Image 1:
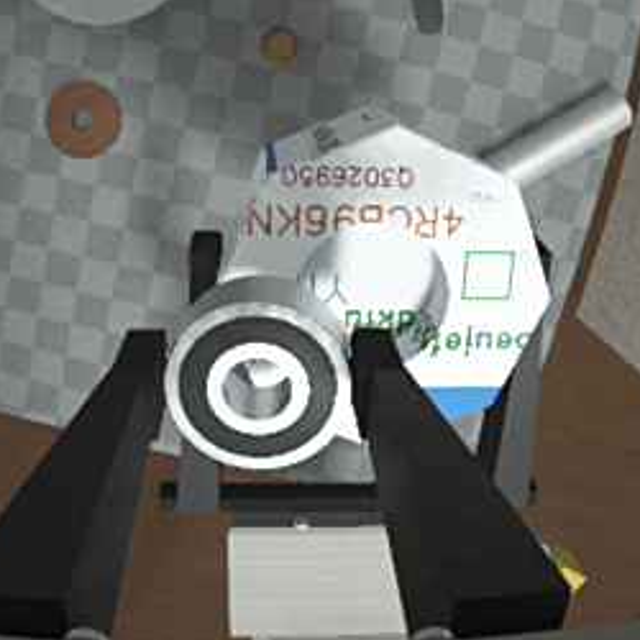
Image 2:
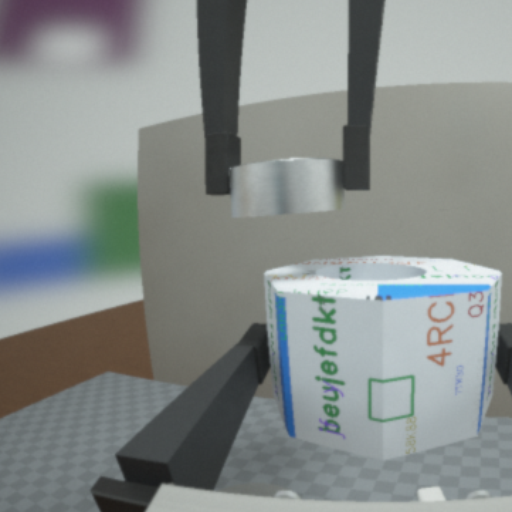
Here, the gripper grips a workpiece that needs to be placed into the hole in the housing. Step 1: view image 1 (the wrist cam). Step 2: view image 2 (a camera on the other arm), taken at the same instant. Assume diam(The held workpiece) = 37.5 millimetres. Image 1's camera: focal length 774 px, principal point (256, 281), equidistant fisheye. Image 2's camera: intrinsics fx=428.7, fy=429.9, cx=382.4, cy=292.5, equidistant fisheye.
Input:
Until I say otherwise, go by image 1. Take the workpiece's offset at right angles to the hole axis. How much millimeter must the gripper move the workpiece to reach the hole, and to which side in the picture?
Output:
27 mm to the right
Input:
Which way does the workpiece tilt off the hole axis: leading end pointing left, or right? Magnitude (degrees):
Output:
2.7° right
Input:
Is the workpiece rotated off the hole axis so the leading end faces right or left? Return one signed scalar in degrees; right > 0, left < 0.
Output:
2.7
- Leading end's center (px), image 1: (260, 356)
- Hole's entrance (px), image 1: (372, 300)
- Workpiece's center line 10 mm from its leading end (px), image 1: (258, 377)
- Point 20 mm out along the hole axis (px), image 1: (385, 331)
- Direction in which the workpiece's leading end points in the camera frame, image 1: [0.05, -0.33, 0.94]
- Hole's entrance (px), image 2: (371, 270)
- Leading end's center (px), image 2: (288, 212)
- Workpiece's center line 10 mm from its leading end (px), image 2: (287, 182)
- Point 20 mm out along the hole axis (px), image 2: (371, 212)
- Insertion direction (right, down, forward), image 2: [0.00, 0.98, 0.21]
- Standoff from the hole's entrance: 20 mm
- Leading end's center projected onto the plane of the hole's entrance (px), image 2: (290, 273)
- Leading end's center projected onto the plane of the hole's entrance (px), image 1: (260, 322)
